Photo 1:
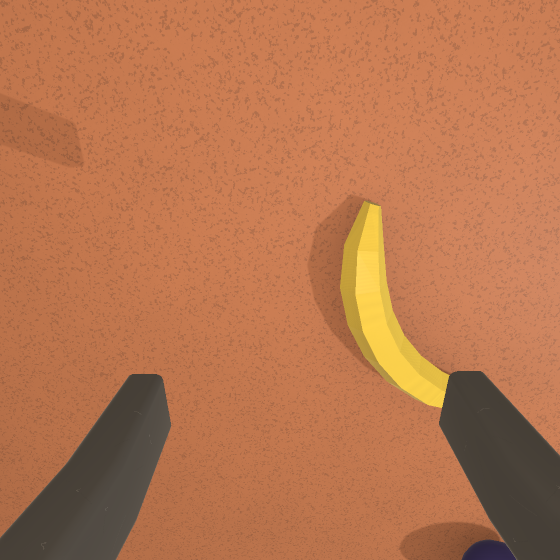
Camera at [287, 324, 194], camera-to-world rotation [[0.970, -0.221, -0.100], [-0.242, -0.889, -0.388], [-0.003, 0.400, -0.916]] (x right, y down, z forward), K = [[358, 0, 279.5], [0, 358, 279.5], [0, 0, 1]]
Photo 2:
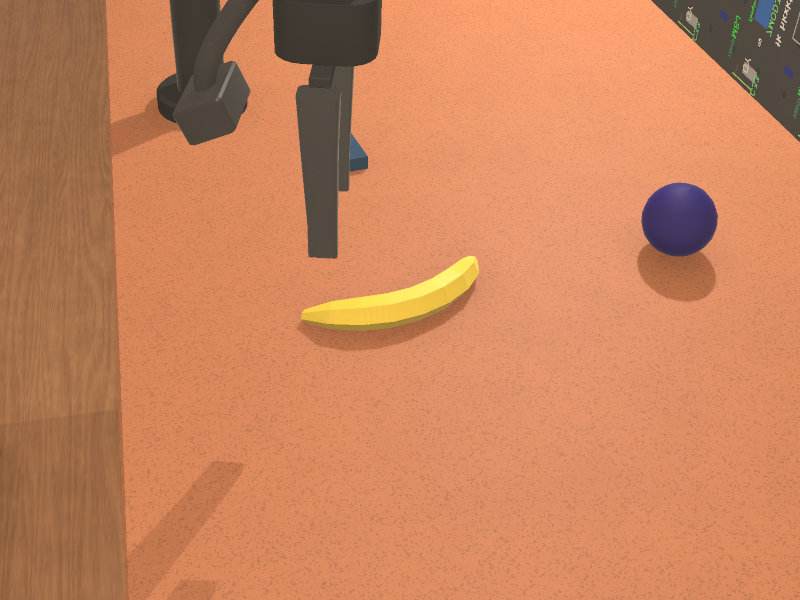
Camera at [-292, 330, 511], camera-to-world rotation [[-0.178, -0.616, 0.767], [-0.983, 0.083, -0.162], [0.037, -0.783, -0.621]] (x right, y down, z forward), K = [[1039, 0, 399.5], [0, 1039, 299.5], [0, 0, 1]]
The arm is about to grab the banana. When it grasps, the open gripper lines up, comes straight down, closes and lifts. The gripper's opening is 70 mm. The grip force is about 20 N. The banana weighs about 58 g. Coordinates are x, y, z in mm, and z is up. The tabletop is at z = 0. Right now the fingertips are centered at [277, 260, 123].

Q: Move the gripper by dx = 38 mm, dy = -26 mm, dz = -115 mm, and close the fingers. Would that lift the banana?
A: Yes.
